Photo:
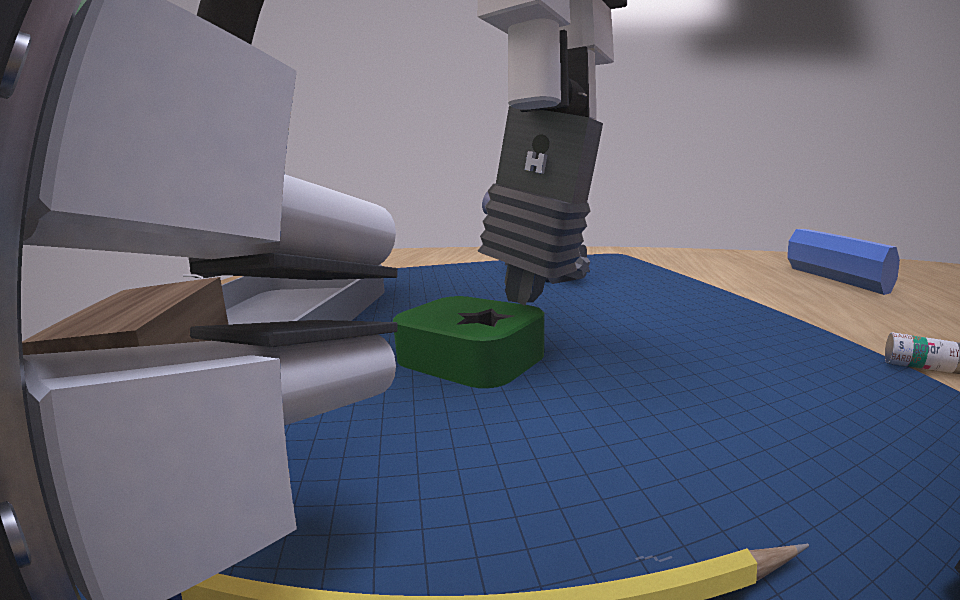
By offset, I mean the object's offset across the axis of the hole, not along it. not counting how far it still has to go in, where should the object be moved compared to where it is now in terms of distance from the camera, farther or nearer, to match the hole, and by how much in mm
nearer, 11.4 mm
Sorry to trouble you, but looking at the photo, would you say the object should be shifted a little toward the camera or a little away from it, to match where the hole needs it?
toward
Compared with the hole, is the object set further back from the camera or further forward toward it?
Further back
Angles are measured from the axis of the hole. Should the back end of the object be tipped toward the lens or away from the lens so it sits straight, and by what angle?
Away from the lens, 6°
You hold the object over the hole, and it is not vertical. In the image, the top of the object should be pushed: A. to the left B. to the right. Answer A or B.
A
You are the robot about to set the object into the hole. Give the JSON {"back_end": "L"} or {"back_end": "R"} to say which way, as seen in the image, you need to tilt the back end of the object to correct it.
{"back_end": "L"}
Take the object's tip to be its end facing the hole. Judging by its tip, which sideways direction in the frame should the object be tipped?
Right
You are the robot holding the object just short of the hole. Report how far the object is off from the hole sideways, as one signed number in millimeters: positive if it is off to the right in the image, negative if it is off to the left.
+15.1 mm
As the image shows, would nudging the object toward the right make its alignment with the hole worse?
Yes
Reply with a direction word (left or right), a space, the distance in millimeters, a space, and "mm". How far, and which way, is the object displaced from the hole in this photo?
right 15.1 mm
